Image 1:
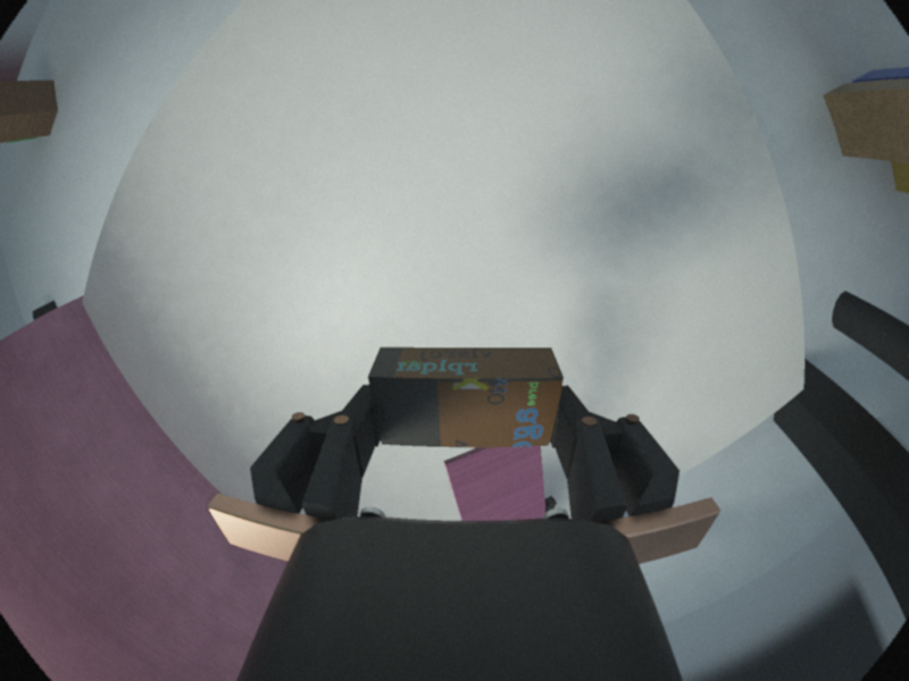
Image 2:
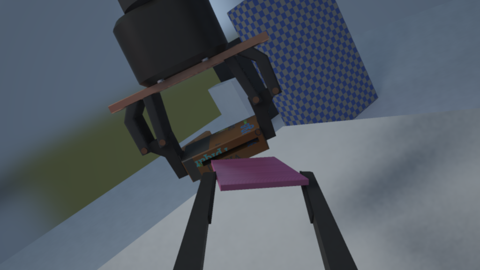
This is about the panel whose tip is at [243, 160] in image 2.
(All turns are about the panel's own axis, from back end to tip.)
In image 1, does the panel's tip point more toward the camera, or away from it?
Toward

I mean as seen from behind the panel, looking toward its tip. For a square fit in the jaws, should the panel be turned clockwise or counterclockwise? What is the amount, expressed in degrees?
1.5 deg clockwise

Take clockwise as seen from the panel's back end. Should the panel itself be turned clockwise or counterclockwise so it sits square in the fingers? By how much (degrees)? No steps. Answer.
1.5 deg clockwise

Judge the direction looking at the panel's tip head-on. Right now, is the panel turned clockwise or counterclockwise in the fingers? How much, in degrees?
1.5 deg clockwise
